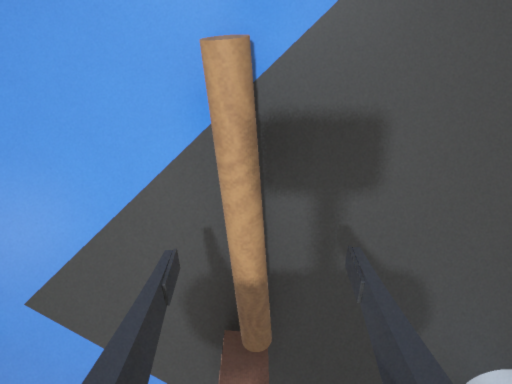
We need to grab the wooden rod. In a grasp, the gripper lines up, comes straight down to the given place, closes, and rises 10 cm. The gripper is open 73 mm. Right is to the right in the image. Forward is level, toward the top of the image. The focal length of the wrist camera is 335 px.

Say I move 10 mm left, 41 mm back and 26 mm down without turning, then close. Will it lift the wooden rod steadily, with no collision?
No.
